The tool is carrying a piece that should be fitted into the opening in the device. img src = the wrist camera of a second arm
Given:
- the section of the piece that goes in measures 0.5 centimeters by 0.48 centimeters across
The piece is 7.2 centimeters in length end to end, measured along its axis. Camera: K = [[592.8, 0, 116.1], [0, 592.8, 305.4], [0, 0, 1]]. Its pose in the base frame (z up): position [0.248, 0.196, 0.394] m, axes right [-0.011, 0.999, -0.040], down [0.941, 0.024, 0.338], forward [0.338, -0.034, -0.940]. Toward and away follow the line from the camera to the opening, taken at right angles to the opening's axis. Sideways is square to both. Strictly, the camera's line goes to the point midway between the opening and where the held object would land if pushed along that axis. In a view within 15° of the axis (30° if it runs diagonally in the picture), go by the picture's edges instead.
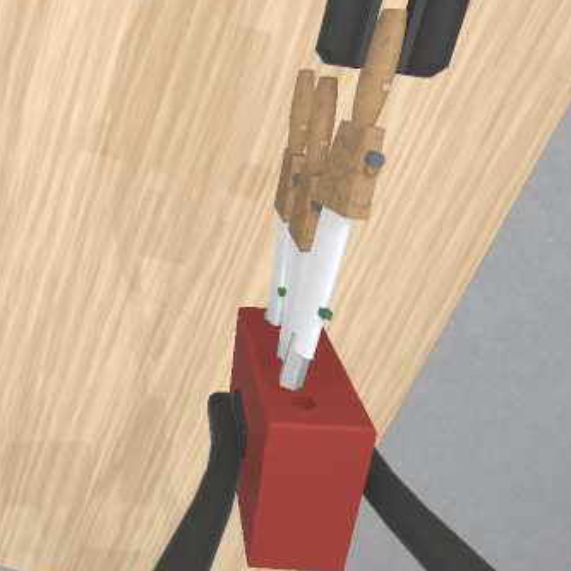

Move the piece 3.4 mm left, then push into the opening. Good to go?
No. That move goes the wrong way. Tilt the piece's tail end 5.7° left and 5.8° closer to the camera, pivoting on its tip. Roll it 10.2° clockwise, as seen from its tail end. Move the piece 3.4 mm right. Then guide it straight in.
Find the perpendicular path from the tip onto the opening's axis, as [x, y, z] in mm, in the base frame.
[0.1, 3.3, 0.7]
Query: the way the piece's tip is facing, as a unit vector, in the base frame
[0.99, -0.13, -0.04]
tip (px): (289, 384)
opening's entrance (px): (303, 401)
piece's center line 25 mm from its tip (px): (320, 273)
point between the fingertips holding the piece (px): (376, 70)
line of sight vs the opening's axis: 57.1°
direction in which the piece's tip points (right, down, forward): [-0.14, 0.92, 0.37]
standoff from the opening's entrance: 3.7 mm
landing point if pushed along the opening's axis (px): (287, 398)
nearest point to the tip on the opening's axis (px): (306, 386)
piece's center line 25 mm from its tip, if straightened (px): (306, 275)
